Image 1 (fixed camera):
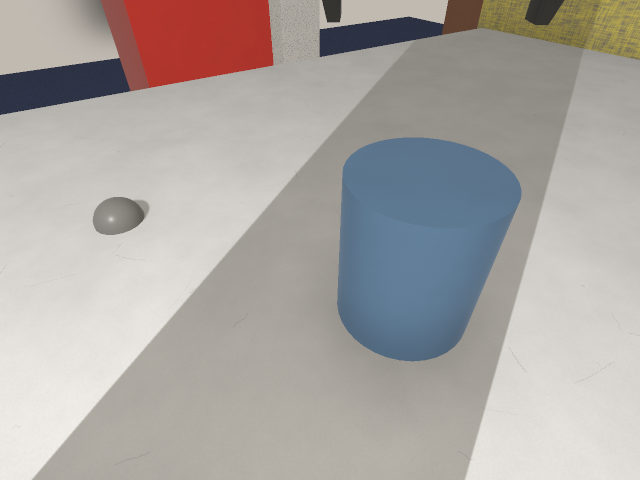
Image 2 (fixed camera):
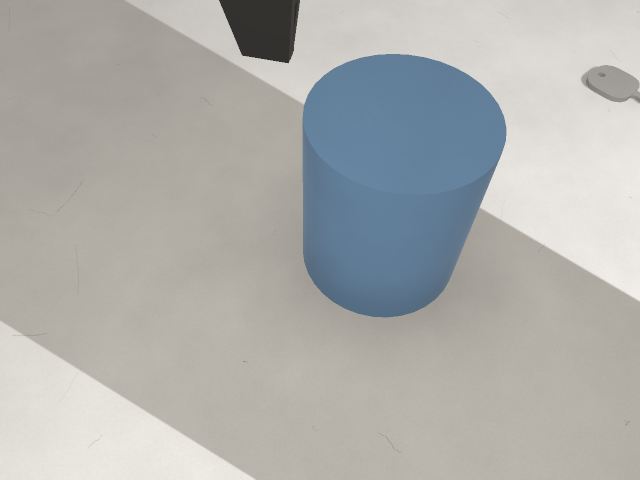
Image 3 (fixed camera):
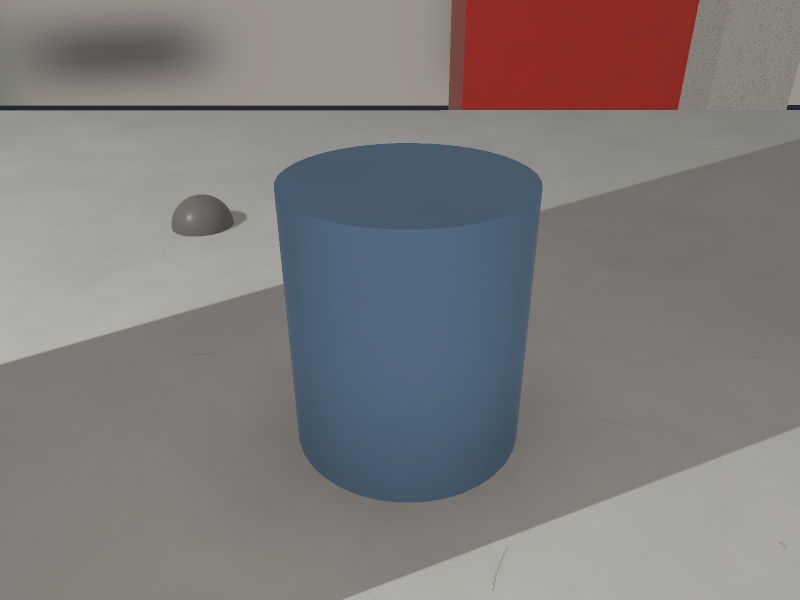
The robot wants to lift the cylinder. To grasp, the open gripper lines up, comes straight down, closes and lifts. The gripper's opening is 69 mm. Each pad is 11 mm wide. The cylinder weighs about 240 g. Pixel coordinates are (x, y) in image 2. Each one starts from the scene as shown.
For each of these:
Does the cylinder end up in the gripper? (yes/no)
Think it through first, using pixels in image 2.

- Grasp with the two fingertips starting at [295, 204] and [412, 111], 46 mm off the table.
Way in: clear.
The fingers overlap it by 31 mm from their tips.
Width at the pads: 61 mm
Once gripped, the pads press on it about 15° from head-on.
Weight: about 240 g
Center of mass: [389, 193], 18 mm horizontally from the middle of where it's gripped
The pads can hold that.
Answer: yes

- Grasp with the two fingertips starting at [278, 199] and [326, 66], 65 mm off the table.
Way in: clear.
The fingers overlap it by 13 mm from their tips.
They meet a corner or a slope.
That's too steep for friction to hold.
Answer: no

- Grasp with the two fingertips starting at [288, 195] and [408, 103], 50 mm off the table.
Way in: clear.
The fingers overlap it by 27 mm from their tips.
Width at the pads: 60 mm
Once gripped, the pads press on it about 20° from head-on.
Weight: about 240 g
Center of mass: [389, 193], 20 mm horizontally from the middle of where it's gripped
The pads can hold that.
Answer: yes

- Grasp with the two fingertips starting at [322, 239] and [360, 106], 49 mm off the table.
Way in: clear.
The fingers overlap it by 29 mm from their tips.
Width at the pads: 61 mm
Once gripped, the pads press on it about 20° from head-on.
Weight: about 240 g
Center of mass: [389, 193], 19 mm horizontally from the middle of where it's gripped
The pads can hold that.
Answer: yes
